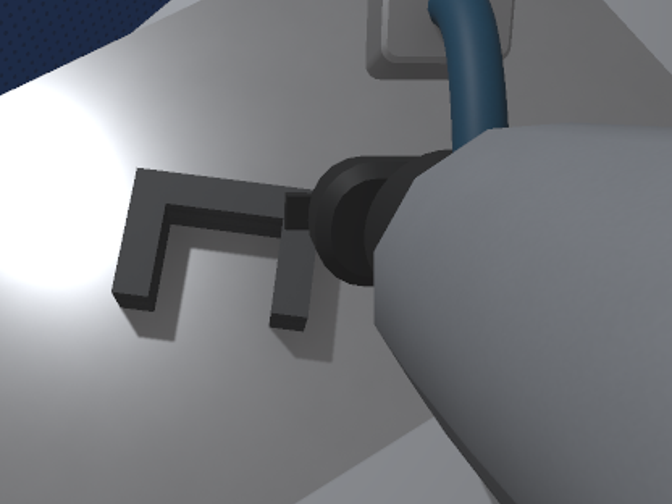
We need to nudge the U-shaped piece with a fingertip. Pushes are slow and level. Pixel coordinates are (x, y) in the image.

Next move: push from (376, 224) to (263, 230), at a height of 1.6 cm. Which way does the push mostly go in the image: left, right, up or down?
left

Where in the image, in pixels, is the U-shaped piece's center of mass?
(222, 236)

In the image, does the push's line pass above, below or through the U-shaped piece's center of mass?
Through it

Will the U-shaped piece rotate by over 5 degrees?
No.
